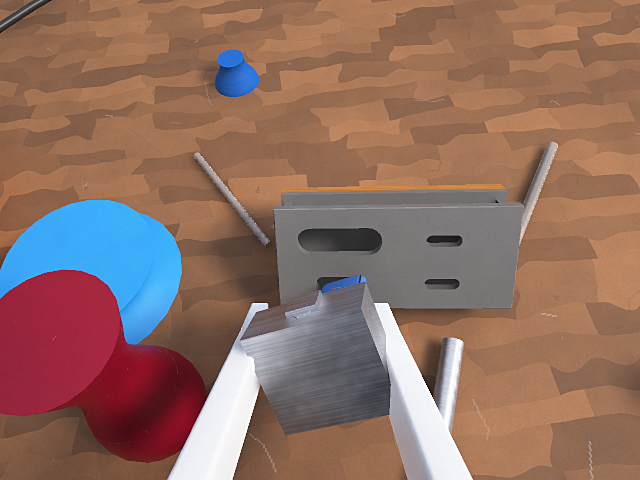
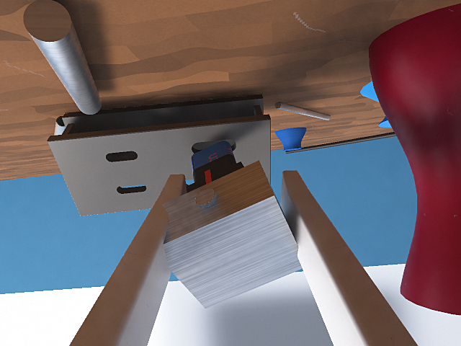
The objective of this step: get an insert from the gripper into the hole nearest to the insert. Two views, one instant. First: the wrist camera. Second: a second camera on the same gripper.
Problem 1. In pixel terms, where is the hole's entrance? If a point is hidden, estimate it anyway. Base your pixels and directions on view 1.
(340, 284)
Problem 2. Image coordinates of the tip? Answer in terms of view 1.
(344, 285)
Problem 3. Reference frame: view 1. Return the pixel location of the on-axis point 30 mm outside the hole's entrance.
(337, 318)
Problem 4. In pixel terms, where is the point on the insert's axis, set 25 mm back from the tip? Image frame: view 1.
(337, 313)
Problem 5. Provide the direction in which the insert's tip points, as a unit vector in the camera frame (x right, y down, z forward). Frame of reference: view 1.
[0.16, -0.35, 0.92]
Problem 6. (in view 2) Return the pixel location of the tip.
(210, 151)
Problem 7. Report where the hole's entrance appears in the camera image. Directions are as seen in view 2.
(214, 147)
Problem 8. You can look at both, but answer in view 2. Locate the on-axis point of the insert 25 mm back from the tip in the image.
(217, 183)
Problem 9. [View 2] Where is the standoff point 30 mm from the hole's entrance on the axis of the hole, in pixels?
(217, 186)
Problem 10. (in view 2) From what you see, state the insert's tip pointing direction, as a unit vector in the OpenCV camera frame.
[-0.17, -0.58, 0.80]
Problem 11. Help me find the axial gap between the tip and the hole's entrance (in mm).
2
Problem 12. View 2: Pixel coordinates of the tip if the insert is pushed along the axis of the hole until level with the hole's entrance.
(210, 149)
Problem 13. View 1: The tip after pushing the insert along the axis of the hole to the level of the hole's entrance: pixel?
(344, 282)
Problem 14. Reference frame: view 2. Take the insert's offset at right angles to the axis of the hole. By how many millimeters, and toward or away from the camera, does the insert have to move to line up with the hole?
1 mm toward the camera.
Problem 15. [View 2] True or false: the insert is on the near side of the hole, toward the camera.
False
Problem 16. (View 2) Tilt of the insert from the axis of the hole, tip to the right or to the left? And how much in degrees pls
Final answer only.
5° left
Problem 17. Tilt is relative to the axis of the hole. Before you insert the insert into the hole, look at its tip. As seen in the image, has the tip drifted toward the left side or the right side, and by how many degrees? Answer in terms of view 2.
The left side, 5 degrees
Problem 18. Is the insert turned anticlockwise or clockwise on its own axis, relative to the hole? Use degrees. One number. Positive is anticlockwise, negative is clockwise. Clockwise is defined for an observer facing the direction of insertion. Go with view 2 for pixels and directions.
19
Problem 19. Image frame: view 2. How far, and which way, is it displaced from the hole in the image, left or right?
2 mm left
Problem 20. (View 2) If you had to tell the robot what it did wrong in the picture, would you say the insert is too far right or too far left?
I'd say it's too far left.
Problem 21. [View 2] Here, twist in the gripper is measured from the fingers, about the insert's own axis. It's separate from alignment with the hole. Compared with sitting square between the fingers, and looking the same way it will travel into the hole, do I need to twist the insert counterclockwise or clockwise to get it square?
clockwise
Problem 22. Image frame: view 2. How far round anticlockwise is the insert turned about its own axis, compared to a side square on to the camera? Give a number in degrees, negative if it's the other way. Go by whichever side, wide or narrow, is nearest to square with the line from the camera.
14
